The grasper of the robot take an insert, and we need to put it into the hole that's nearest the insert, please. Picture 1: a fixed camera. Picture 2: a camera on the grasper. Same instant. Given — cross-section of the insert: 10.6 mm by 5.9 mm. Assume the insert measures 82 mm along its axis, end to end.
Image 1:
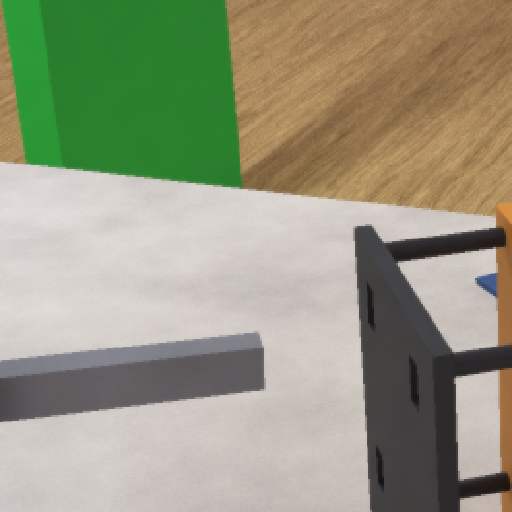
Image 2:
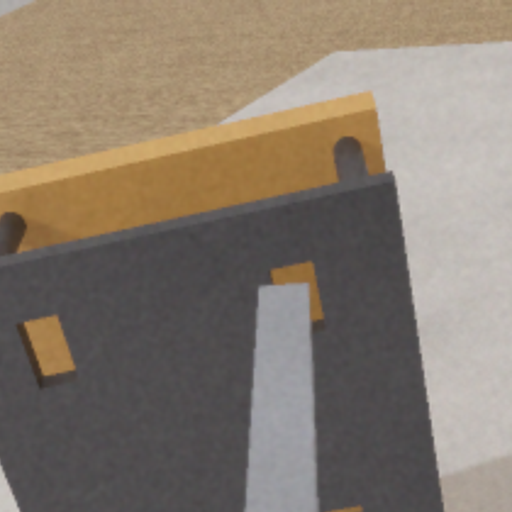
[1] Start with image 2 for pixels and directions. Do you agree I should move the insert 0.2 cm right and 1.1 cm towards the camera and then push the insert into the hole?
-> Not yet. That move goes the wrong way. Twist the insert 8 degrees counterclockwise, as seen from its rear end. Move the insert 0.2 cm right and 1.1 cm away from the camera. Then slide it straight in.

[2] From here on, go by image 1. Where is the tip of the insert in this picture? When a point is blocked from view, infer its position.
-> x=261, y=361

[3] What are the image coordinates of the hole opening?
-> x=414, y=383

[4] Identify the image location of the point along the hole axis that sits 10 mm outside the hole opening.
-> x=368, y=391

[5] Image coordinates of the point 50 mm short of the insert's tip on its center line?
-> x=9, y=390

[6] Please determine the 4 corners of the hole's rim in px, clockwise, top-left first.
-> x=409, y=353, x=417, y=367, x=419, y=413, x=411, y=399

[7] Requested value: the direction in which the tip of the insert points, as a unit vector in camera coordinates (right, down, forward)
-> [0.96, -0.11, 0.26]

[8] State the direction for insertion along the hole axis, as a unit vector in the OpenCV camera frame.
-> [0.95, -0.15, 0.27]

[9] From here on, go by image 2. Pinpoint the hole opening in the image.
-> x=297, y=301

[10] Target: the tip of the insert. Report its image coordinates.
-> x=286, y=326

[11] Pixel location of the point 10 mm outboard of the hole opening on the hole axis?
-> x=300, y=329

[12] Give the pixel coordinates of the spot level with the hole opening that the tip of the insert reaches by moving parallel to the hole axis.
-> x=281, y=231

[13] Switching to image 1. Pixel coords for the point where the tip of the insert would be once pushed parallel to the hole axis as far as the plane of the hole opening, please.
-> x=411, y=337
